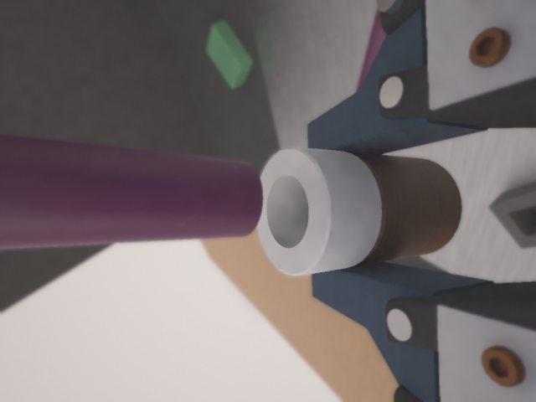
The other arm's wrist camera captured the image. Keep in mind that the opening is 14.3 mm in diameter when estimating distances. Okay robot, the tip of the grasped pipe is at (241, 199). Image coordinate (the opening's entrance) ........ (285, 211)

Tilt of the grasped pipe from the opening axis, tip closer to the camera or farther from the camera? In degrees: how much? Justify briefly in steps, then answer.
If it were straight, the grasped pipe would be seen about 63° from end-on
It's seen about 58° from end-on
Its back end leans 63 - 58 = 5° closer to the camera, so its tip points farther from the camera
Answer: farther, 5°
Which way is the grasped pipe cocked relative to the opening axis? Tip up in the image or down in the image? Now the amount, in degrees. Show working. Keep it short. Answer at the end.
Tip at (241, 199)
30 mm back along its center line: (41, 193)
If it were straight, that would be at (41, 201)
The difference has a component of 8.2 px up in the image
At about 7.61 px/mm, that's 8.2 / 7.61 = 1.1 mm
Its back end leans asin(1.1 / 30) = 2° that way, so its tip points down in the image
Answer: down, 2°
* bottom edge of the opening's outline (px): (286, 247)
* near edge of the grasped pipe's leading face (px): (263, 198)
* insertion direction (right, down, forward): [0.85, -0.02, 0.52]
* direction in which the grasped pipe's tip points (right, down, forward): [0.80, 0.02, 0.60]
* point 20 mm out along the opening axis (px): (184, 215)
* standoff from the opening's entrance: 9.3 mm
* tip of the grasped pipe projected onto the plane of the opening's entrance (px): (283, 198)
